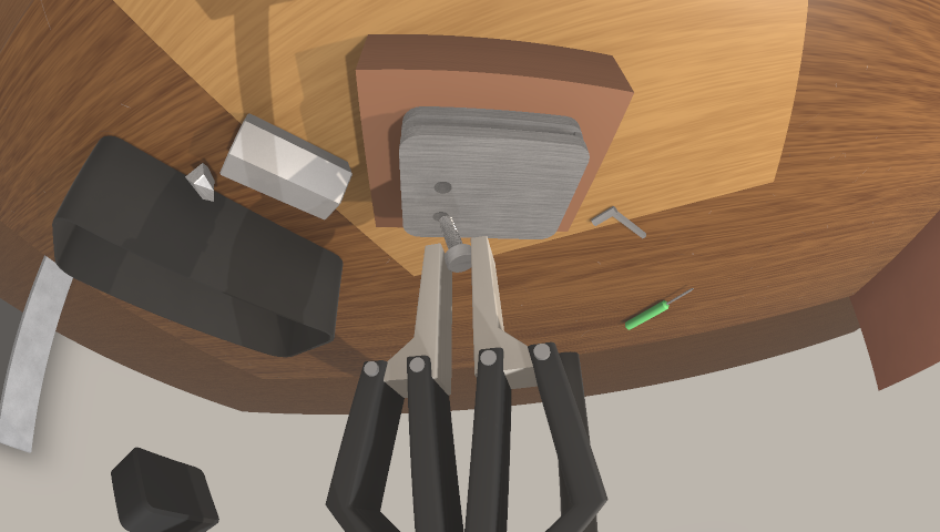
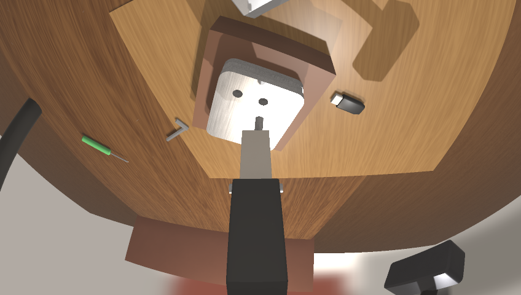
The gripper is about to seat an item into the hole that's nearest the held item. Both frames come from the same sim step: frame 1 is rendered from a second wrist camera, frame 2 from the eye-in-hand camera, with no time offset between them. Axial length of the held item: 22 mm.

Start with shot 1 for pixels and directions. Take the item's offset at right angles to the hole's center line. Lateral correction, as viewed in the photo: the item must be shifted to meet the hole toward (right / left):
Left

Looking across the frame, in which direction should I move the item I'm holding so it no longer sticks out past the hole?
To the left.

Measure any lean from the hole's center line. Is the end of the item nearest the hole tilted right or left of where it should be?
left

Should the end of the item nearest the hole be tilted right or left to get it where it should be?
right

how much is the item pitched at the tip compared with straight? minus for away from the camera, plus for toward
-5.7°

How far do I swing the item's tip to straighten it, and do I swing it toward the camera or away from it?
5.7°, toward the camera

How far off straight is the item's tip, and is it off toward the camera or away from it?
5.7°, away from the camera
